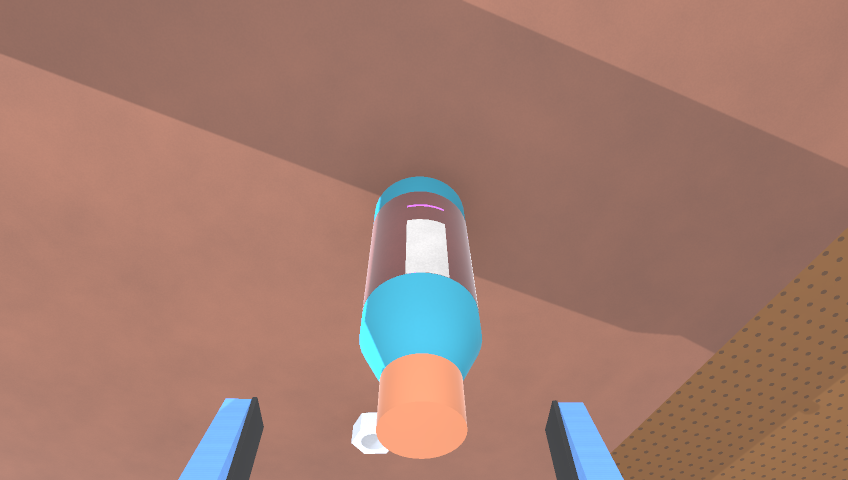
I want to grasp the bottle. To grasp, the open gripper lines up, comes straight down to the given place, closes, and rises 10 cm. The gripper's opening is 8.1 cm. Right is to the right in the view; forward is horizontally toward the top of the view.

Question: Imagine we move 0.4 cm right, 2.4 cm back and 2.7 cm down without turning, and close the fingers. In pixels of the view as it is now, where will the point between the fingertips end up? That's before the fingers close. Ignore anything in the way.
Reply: (420, 393)

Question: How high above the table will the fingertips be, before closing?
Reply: 10.4 cm

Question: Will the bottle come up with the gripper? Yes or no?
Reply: Yes

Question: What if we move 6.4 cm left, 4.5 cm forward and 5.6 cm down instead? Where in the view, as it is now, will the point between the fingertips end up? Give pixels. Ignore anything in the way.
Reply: (206, 181)

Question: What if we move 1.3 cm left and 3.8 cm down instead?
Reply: (368, 321)

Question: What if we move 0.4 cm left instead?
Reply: (390, 413)

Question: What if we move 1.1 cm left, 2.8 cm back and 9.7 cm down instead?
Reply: (386, 278)
